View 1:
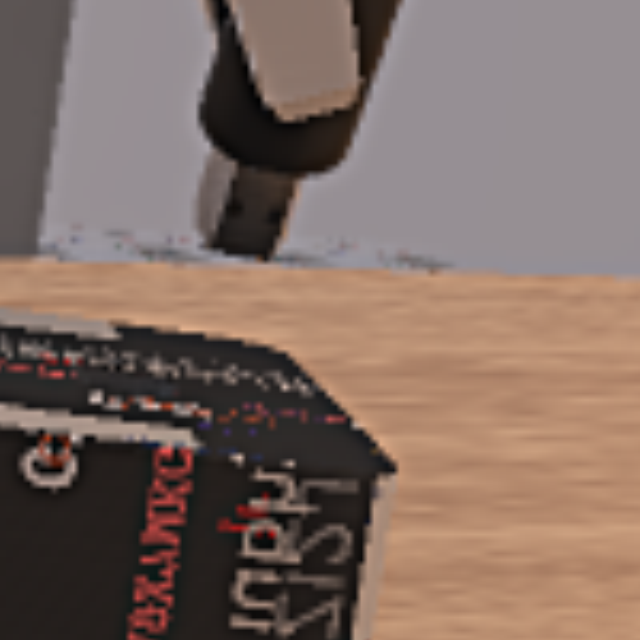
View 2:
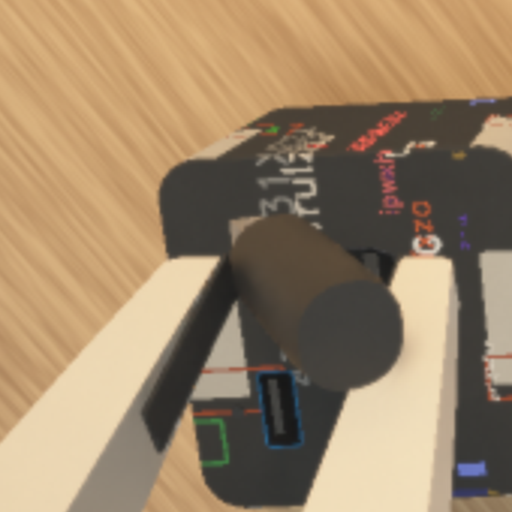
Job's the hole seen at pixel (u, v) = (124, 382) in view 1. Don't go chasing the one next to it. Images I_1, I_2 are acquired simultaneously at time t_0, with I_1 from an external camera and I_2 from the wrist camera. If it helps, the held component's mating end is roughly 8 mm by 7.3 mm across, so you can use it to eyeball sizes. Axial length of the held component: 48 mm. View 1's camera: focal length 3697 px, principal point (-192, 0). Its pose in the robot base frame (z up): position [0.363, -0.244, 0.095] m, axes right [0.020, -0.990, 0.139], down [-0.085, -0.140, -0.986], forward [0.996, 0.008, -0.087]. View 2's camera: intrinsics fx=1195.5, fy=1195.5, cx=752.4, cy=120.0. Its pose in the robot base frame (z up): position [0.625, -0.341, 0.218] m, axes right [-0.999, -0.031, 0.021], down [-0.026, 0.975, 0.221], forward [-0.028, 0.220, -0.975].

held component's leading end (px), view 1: (238, 232)
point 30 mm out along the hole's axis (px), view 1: (175, 41)
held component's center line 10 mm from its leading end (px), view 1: (266, 148)
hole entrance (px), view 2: (370, 274)
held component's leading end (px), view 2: (258, 242)
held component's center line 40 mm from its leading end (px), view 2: (332, 316)
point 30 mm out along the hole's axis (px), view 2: (305, 352)
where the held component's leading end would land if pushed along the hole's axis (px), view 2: (289, 216)
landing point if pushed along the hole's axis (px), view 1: (217, 372)
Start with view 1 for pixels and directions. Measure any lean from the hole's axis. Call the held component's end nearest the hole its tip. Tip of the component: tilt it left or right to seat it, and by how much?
Right by 7.1°
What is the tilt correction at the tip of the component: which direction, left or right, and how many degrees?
Right, 7.1°
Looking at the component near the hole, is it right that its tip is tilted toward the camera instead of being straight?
No
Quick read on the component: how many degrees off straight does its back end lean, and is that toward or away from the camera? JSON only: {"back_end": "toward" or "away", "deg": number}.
{"back_end": "toward", "deg": 32.2}
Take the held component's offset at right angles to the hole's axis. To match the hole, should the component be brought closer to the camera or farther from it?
Closer
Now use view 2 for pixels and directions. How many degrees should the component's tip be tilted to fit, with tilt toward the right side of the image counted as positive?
32.7°
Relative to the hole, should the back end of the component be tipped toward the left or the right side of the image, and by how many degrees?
Toward the left side, 32.7 degrees
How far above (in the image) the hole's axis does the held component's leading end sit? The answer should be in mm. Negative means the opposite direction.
9.6
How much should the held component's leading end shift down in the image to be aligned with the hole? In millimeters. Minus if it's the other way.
9.6
